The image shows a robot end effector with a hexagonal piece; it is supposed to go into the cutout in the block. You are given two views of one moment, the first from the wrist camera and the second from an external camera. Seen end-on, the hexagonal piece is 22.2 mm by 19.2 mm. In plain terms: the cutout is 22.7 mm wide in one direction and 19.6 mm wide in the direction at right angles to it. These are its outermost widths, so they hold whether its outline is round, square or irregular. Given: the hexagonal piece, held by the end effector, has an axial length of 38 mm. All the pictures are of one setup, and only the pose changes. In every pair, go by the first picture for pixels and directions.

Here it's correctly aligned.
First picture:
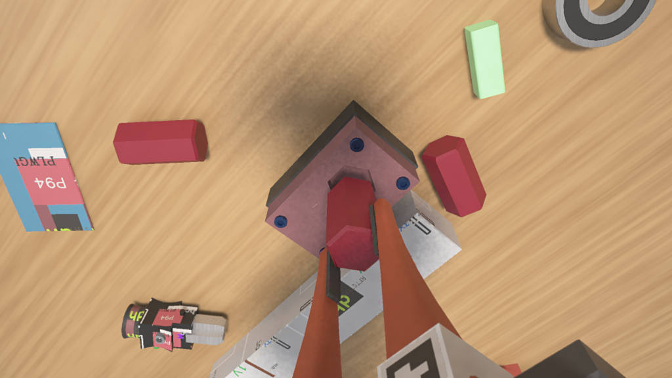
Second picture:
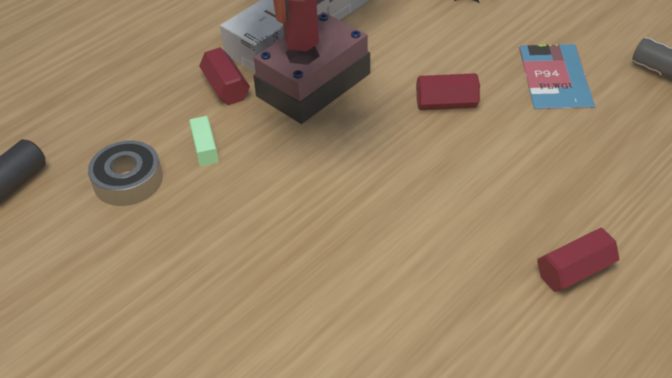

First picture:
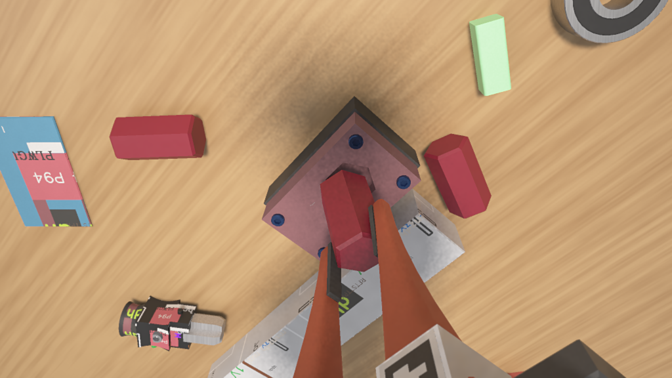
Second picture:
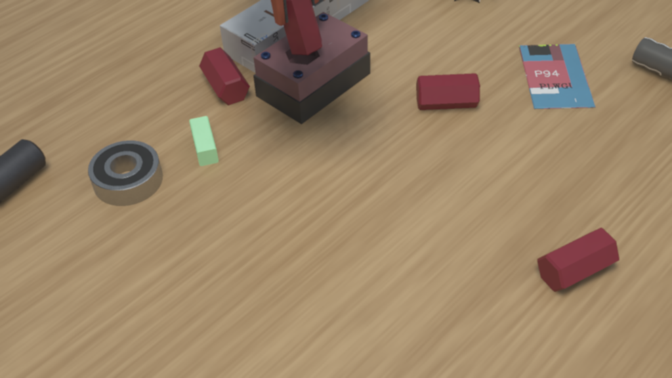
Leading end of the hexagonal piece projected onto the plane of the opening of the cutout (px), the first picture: [343, 182]
